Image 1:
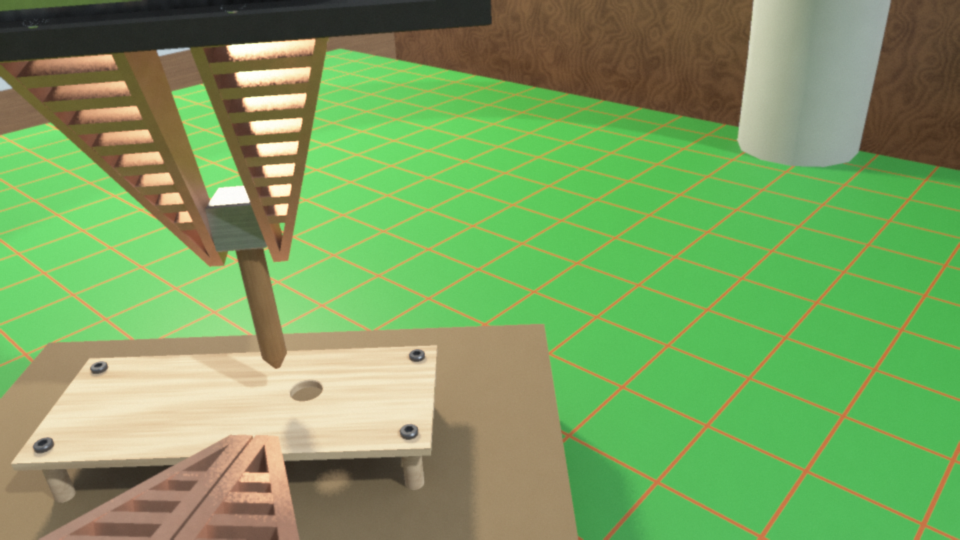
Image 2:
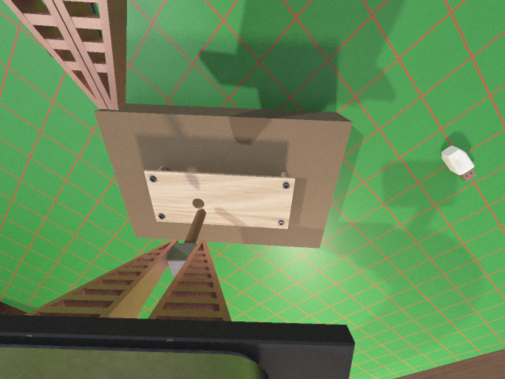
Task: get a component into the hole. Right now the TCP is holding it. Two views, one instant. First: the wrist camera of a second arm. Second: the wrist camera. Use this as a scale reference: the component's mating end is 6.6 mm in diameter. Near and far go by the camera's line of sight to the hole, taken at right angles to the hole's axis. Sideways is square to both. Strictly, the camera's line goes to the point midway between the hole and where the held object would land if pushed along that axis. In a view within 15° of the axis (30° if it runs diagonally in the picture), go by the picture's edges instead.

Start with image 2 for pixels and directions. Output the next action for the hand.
Swing the component's rear end 2 deg to the left, pivoting on its tip. Move the component 5 mm to the left and 4 mm away from the viewer. Then guide it straight in.
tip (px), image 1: (277, 366)
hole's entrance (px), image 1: (306, 390)
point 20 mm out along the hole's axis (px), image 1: (294, 329)
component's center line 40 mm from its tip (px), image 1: (244, 230)
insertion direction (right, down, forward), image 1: [0.04, 0.87, 0.49]
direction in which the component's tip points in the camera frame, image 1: [0.07, 0.88, 0.47]
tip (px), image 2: (202, 209)
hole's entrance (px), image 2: (198, 203)
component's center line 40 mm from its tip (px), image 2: (185, 254)
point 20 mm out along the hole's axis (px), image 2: (189, 220)
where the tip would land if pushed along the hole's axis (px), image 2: (206, 202)
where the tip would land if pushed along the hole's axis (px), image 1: (283, 394)
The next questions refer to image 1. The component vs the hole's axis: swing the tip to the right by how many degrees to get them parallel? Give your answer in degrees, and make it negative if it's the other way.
-1
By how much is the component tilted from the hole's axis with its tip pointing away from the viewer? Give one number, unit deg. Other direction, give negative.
-2
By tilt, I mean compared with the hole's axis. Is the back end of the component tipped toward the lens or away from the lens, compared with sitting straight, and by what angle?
Away from the lens, 2°
